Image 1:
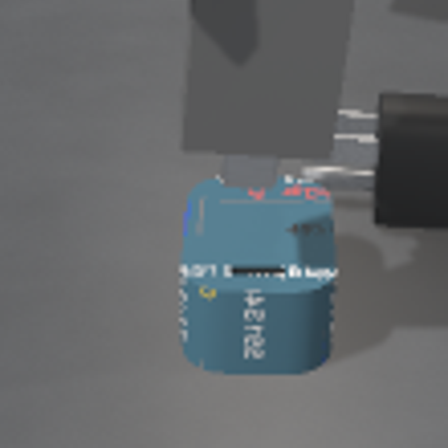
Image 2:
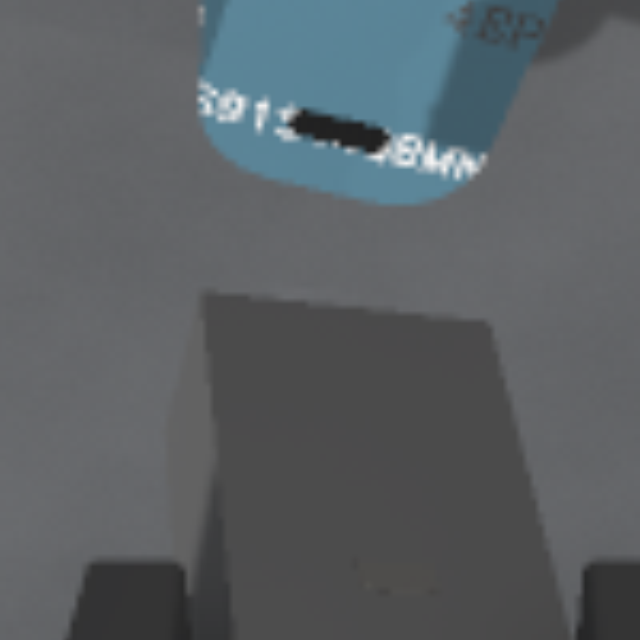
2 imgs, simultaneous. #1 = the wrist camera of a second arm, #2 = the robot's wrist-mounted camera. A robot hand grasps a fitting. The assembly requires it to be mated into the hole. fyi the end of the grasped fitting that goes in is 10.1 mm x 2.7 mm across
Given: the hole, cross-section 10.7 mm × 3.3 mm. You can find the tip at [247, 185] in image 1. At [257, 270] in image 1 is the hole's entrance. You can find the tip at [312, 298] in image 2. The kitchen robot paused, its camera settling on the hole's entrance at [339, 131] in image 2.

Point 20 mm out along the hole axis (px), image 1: [259, 180]
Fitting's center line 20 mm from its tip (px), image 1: [259, 86]
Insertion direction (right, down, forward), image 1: [-0.01, 0.81, 0.59]
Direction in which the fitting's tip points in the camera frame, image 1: [-0.10, 0.80, 0.59]
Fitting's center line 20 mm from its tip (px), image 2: [337, 453]
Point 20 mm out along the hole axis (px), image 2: [348, 256]
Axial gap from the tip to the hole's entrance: 21.4 mm
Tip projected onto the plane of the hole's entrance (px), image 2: [306, 163]
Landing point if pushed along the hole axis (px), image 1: [246, 283]
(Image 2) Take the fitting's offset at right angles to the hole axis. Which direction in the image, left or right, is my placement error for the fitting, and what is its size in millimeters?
Left, 3.6 mm
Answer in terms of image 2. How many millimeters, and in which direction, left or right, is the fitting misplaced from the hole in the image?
3.6 mm, left
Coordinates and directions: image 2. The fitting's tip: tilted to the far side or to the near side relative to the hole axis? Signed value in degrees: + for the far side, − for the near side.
-2
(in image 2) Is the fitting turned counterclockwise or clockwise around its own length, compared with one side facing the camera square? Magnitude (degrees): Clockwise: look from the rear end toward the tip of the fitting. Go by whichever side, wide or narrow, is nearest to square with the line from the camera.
20 degrees clockwise
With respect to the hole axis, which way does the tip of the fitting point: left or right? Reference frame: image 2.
Left
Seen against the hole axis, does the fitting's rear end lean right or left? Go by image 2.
Right
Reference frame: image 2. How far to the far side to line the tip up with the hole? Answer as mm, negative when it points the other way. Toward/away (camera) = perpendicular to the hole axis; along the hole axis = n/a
-3.8
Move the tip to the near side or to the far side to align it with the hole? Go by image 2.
Near side
